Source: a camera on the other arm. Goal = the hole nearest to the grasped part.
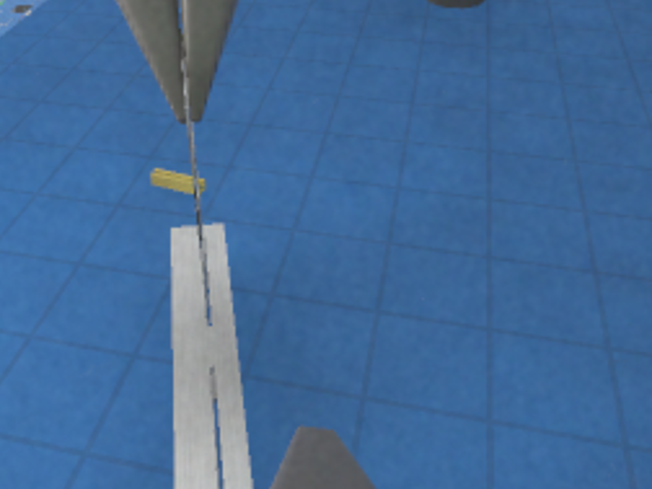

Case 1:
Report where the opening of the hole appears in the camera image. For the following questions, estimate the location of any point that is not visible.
(205, 278)
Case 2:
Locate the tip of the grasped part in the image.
(204, 261)
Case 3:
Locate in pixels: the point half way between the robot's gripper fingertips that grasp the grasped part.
(189, 122)
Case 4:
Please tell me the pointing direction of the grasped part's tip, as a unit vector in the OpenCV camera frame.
[0.02, 0.75, 0.66]
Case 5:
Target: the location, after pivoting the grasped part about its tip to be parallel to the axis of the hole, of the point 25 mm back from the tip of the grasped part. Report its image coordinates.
(199, 214)
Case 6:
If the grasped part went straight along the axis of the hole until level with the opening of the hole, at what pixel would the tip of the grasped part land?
(205, 278)
